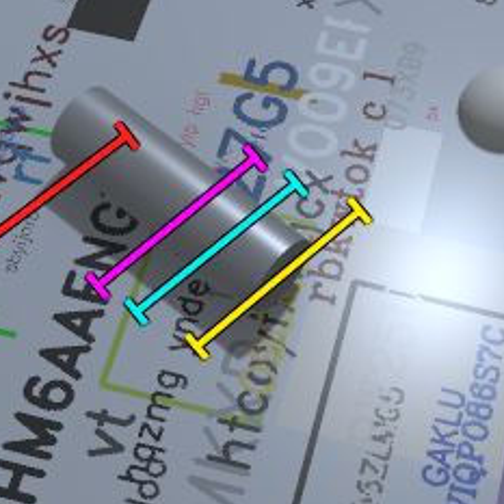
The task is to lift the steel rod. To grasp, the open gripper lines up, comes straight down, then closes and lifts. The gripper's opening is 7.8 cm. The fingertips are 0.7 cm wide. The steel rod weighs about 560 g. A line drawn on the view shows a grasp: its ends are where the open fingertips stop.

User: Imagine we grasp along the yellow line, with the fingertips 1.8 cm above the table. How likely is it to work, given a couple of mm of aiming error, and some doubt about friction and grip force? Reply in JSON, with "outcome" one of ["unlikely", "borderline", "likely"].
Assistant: {"outcome": "unlikely"}
